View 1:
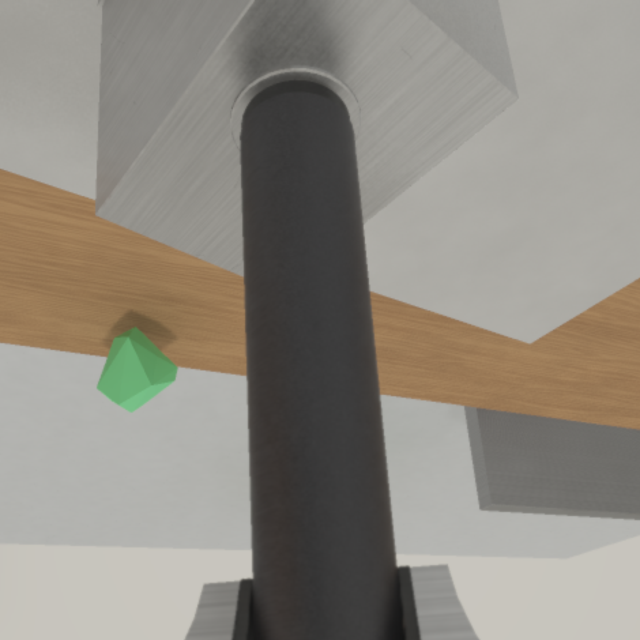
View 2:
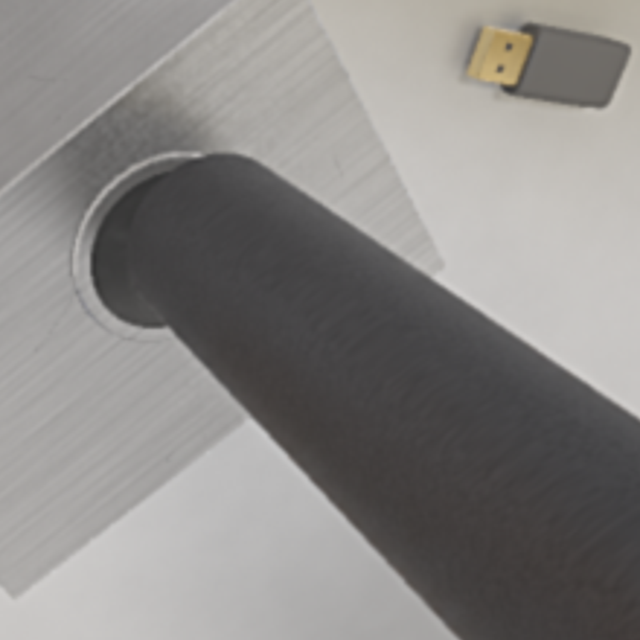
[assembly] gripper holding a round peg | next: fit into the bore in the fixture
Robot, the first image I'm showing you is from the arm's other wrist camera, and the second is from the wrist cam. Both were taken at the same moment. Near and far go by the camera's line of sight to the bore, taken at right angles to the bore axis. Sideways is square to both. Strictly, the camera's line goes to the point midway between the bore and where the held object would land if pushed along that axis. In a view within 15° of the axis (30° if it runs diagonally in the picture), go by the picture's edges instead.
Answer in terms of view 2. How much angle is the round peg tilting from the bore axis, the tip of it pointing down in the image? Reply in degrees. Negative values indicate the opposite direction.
1
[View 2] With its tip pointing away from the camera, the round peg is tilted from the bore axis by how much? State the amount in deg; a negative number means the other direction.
1
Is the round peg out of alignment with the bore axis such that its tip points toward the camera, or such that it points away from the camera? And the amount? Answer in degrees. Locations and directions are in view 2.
1° away
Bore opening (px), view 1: (296, 128)
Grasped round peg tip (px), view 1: (297, 142)
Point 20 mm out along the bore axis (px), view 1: (302, 202)
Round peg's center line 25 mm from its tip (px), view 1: (303, 241)
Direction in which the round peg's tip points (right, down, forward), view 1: [-0.06, -0.94, 0.33]
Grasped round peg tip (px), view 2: (209, 240)
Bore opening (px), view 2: (169, 252)
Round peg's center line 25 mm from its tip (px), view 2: (298, 316)
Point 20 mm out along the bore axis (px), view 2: (230, 311)
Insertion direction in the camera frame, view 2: [-0.30, -0.50, 0.81]
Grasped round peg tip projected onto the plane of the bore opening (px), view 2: (180, 214)
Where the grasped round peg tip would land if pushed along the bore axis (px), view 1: (294, 106)
